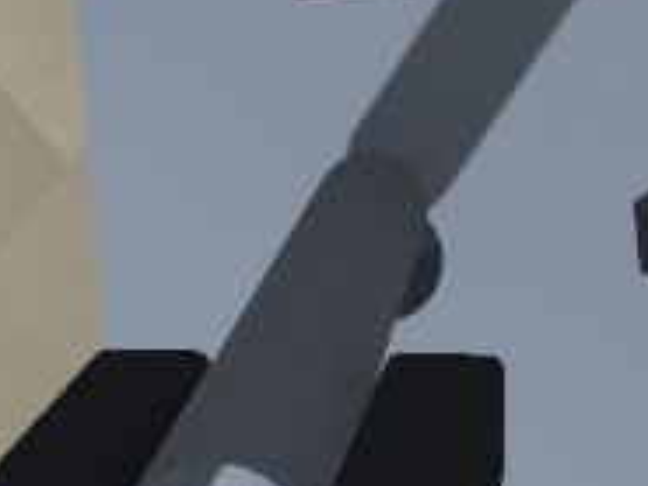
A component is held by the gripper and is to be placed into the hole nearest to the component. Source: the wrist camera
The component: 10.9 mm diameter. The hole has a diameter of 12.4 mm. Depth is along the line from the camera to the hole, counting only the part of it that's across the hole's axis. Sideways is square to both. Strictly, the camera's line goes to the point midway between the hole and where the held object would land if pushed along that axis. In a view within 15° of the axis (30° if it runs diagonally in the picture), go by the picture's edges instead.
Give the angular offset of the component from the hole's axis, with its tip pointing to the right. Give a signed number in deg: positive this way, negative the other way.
-2
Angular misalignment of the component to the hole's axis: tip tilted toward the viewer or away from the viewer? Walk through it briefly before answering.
Tip at [371, 207]
50 mm back along its center line: [298, 369]
If it were straight, that would be at [266, 384]
The difference has a component of 27.9 px toward the viewer
At about 14.27 px/mm, that's 27.9 / 14.27 = 2.0 mm
Its rear end leans asin(2.0 / 50) = 2° that way, so its tip points away from the viewer
Answer: Away
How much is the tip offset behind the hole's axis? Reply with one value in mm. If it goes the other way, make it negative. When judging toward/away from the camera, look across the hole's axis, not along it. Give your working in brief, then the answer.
Tip at [371, 207], hole at [380, 260]
Gap along the axis ≈ 4.0 mm
Pushed straight in, it lands at [377, 197]
Its miss has a component of 52.9 px toward the viewer
Scale that way ≈ 10.15 px/mm
Offset = 52.9 / 10.15 = 5.2 mm
Answer: -5.2
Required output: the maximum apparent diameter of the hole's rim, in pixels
125
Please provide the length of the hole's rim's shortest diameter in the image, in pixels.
124
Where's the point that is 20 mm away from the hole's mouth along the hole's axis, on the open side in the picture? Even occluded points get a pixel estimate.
[348, 322]
